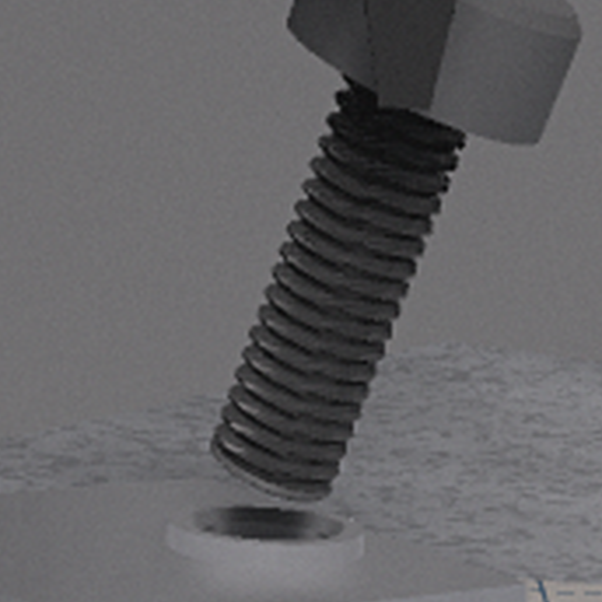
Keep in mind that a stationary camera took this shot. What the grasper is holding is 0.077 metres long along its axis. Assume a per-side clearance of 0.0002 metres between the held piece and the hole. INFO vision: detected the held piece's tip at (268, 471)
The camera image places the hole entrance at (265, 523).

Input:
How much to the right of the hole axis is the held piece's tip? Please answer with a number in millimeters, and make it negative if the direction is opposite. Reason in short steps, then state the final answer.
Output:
Leading end at (268, 471), hole at (265, 523)
Gap along the axis ≈ 7.3 mm
Pushed straight in, it lands at (267, 520)
Its miss has a component of 1.7 px right
Scale that way ≈ 6.61 px/mm
Offset = 1.7 / 6.61 = 0.3 mm
So: +0.3

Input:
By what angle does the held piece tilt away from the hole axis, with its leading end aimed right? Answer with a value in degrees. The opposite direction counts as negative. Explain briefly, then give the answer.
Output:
Leading end at (268, 471)
50 mm back along its center line: (388, 152)
If it were straight, that would be at (278, 114)
The difference has a component of 110.5 px right
At about 7.08 px/mm, that's 110.5 / 7.08 = 15.6 mm
Its top leans asin(15.6 / 50) = 18° that way, so its leading end points left
So: -18

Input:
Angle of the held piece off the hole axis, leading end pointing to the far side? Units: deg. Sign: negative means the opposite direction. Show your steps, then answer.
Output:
If it were straight, the held piece would be seen about 80° from end-on
It's seen about 71° from end-on
Its top leans 80 - 71 = 9° to the near side, so its leading end points to the far side
So: +9
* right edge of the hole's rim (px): (332, 527)
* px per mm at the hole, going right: 6.6
